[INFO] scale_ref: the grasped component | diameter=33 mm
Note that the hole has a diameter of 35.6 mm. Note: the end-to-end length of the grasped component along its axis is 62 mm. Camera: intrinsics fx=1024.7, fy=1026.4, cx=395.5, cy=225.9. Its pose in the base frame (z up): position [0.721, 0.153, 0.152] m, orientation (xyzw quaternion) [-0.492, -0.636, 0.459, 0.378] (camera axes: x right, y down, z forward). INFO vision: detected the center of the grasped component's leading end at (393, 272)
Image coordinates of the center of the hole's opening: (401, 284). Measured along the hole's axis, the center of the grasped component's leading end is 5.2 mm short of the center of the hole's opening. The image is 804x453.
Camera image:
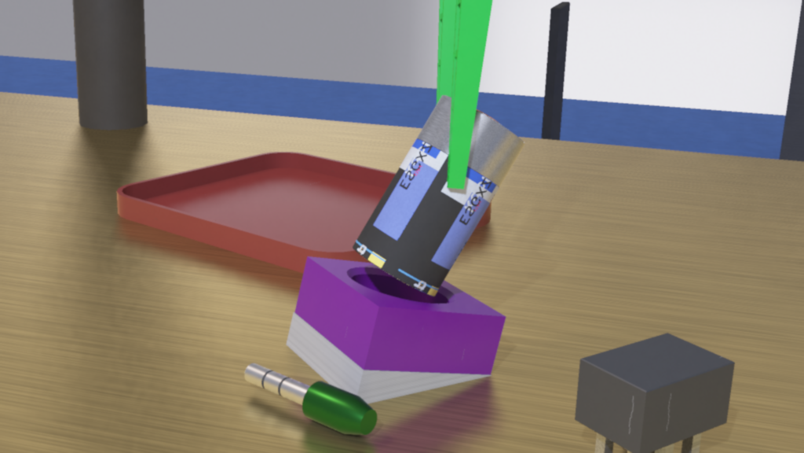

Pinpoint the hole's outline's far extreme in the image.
(403, 274)
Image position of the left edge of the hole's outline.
(352, 272)
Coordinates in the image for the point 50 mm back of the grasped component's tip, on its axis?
(467, 146)
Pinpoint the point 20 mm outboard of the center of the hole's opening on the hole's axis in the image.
(414, 230)
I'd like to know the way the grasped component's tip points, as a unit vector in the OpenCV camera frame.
[-0.51, 0.86, 0.04]
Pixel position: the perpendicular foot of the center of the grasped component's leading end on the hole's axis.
(404, 270)
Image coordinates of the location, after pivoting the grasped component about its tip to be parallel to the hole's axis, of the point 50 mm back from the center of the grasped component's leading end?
(427, 130)
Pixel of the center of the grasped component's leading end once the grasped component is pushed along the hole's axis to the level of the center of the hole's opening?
(389, 286)
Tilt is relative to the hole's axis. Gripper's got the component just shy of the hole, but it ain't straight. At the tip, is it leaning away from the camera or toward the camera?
Toward
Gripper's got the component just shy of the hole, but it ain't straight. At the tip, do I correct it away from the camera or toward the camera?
Away
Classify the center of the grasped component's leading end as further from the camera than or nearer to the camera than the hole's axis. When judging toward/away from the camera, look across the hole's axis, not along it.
nearer
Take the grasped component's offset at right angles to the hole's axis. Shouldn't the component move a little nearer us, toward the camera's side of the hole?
No
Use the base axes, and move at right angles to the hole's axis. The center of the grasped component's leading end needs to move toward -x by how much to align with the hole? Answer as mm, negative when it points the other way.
7.2
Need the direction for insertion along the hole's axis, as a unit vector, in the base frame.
[0.16, -0.17, -0.97]
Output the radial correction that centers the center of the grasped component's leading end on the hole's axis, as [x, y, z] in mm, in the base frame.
[-7.2, 2.6, -1.6]
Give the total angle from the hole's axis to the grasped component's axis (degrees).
19°
